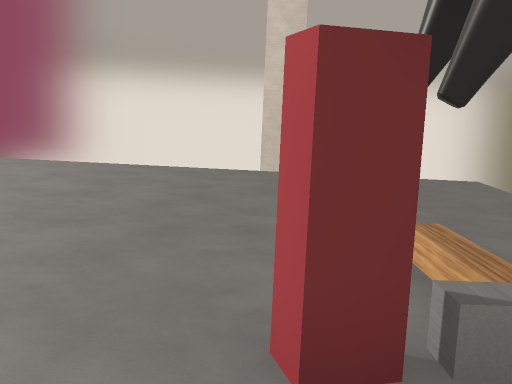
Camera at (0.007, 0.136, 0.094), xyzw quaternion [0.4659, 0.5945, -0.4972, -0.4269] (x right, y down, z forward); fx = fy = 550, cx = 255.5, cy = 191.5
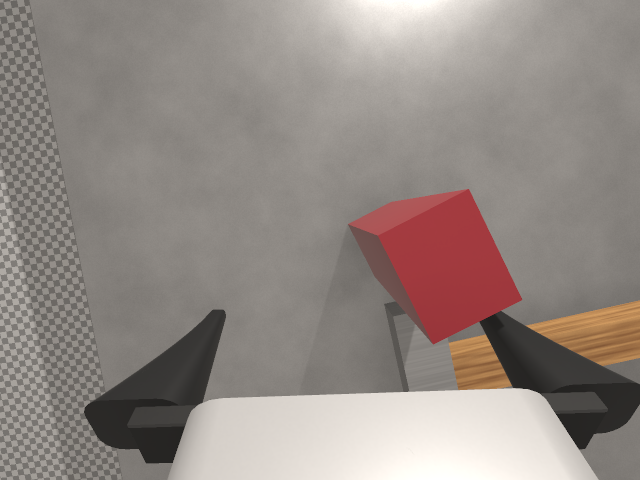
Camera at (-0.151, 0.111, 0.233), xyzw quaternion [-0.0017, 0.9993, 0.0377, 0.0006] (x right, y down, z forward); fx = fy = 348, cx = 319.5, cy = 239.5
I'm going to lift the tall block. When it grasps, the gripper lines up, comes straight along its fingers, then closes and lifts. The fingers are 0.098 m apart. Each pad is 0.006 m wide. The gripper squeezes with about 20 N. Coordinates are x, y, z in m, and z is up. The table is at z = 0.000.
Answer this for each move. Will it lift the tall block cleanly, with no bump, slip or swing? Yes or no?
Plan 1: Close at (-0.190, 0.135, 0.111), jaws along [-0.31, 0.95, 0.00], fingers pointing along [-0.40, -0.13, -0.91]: Yes
